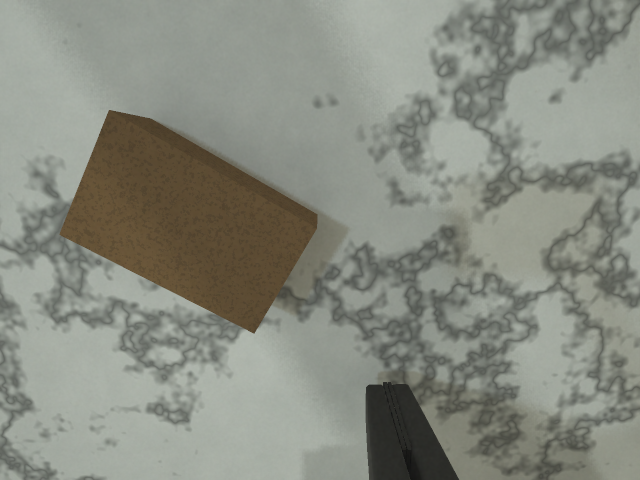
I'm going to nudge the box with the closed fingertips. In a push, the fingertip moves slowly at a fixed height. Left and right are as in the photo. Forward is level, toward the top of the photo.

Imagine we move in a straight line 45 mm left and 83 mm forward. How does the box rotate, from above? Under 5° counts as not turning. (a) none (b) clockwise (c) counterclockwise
c

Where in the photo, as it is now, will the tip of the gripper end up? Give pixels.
(258, 177)

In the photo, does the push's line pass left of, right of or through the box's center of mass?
Right of it

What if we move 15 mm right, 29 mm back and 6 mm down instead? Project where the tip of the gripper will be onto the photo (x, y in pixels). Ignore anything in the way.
(416, 445)

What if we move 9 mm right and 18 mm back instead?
(407, 435)

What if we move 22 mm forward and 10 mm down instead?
(384, 333)
